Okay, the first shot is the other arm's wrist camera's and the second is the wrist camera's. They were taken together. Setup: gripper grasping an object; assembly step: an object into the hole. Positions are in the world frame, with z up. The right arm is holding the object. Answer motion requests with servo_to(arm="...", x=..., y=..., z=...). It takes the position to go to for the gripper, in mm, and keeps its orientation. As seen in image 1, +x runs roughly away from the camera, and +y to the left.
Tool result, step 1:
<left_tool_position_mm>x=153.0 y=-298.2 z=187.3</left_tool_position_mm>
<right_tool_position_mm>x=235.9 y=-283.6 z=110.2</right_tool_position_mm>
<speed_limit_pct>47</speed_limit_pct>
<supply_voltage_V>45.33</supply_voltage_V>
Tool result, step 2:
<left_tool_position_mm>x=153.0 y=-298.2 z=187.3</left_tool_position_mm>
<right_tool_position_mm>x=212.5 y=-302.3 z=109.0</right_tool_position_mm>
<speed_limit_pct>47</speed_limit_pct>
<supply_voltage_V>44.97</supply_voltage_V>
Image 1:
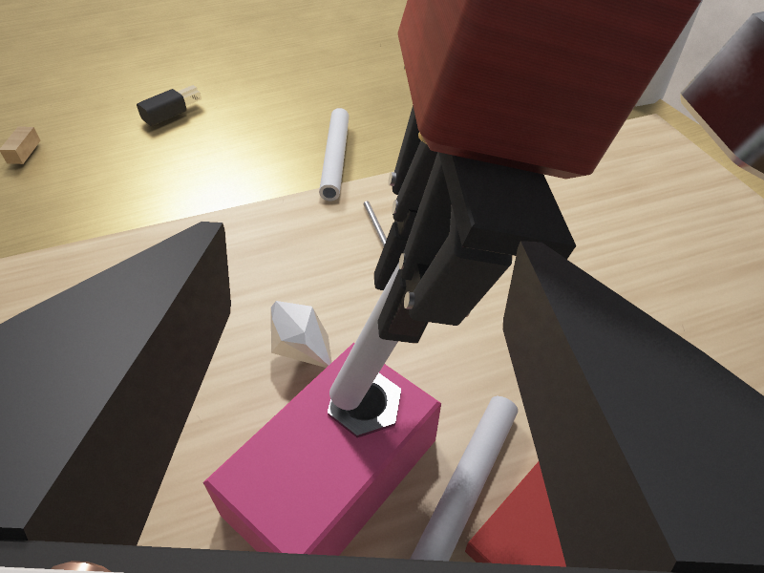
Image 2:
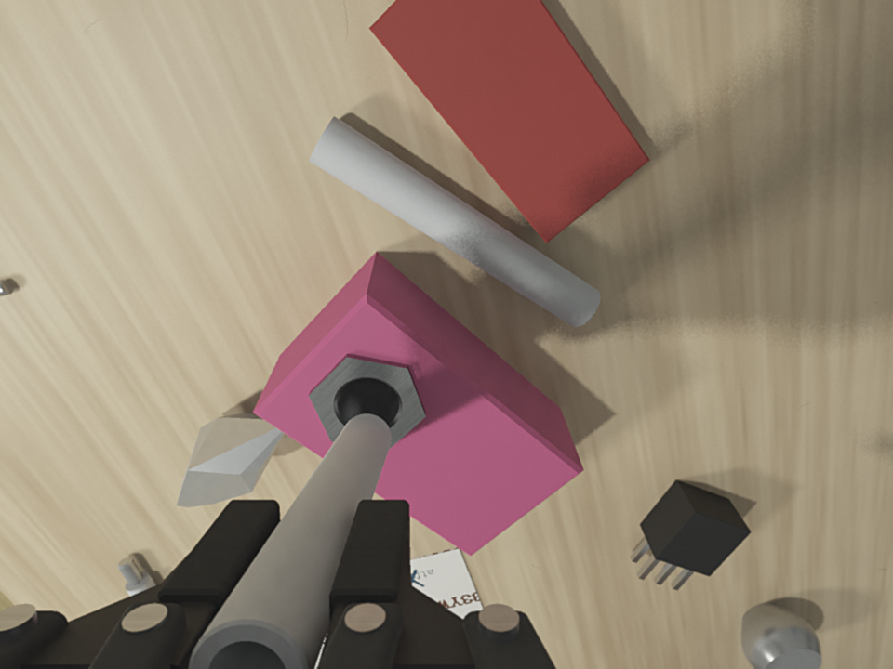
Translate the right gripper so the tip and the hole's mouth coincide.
servo_to(arm="right", x=212.9, y=-310.0, z=105.5)

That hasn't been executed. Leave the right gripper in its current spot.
servo_to(arm="right", x=212.5, y=-302.3, z=109.0)
